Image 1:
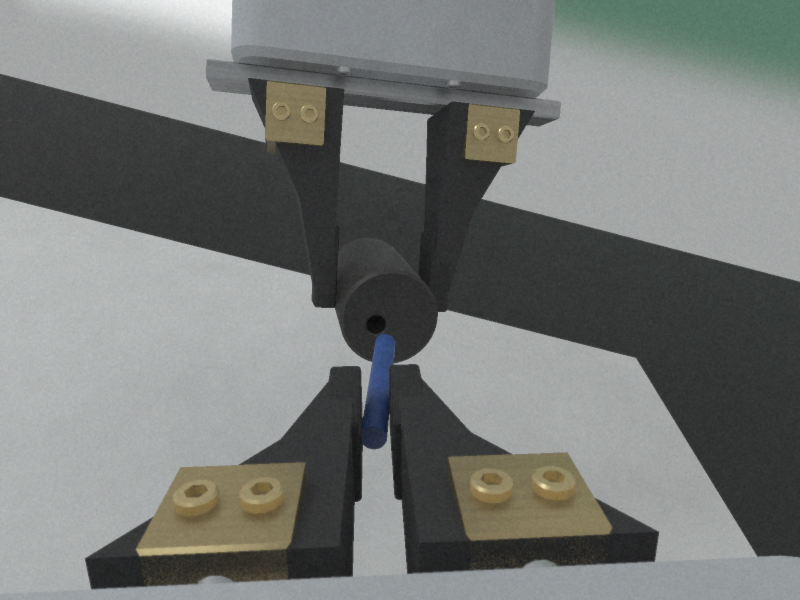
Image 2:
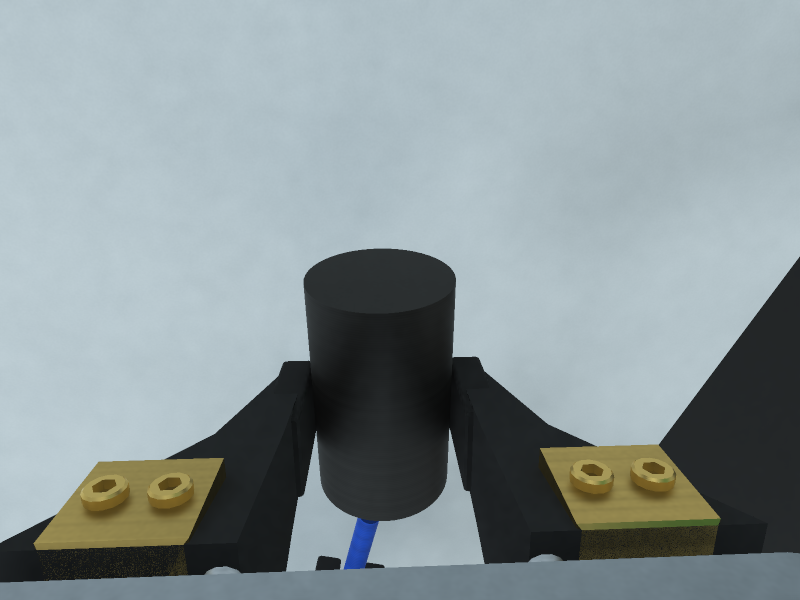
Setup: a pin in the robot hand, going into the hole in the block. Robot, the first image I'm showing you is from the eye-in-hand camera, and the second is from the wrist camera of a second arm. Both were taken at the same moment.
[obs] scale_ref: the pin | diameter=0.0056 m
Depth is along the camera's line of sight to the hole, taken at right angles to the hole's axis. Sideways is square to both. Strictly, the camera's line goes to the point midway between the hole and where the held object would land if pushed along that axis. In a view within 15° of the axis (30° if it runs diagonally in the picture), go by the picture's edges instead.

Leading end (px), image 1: (385, 343)
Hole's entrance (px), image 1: (376, 325)
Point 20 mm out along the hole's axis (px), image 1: (387, 348)
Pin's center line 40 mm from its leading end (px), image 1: (375, 422)
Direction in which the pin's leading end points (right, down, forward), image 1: [0.02, -0.36, 0.93]
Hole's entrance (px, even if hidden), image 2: (367, 468)
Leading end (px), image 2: (369, 514)
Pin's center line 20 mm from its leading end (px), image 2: (356, 560)
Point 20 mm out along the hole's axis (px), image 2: (369, 526)
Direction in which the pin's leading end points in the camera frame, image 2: [0.21, -0.82, -0.52]
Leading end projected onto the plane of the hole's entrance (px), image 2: (367, 468)
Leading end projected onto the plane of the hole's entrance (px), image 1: (376, 325)
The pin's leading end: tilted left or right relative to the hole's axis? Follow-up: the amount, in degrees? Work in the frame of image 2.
Right, 12°
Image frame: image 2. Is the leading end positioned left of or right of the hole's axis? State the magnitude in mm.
Right, 0.1 mm
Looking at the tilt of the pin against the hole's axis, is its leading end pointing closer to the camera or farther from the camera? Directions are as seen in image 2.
Closer
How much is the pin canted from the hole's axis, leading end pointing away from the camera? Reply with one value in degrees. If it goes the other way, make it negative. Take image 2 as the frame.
-6
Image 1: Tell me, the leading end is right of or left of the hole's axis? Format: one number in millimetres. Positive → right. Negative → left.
0.0
